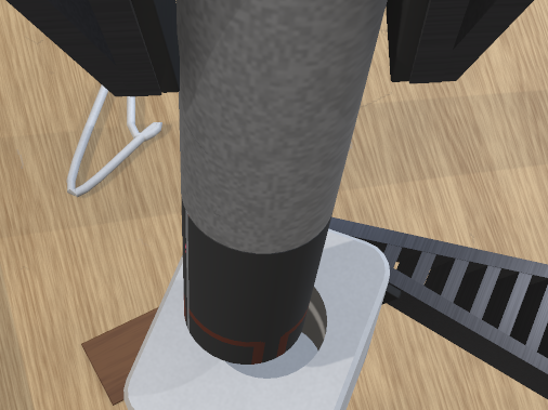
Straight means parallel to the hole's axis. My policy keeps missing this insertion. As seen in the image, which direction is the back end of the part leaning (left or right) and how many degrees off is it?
Right, 10 degrees
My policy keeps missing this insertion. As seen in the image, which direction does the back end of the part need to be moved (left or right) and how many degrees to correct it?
Left, 10 degrees
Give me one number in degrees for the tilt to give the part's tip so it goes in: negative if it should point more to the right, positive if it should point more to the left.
-10°
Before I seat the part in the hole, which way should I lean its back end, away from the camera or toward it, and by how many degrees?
Toward the camera, by 11 degrees.
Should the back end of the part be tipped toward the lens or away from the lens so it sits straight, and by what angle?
Toward the lens, 11°
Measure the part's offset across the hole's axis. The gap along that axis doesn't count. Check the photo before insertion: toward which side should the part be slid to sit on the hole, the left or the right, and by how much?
The right, 3.7 mm
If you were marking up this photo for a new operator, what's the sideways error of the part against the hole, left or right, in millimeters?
Left, 3.7 mm
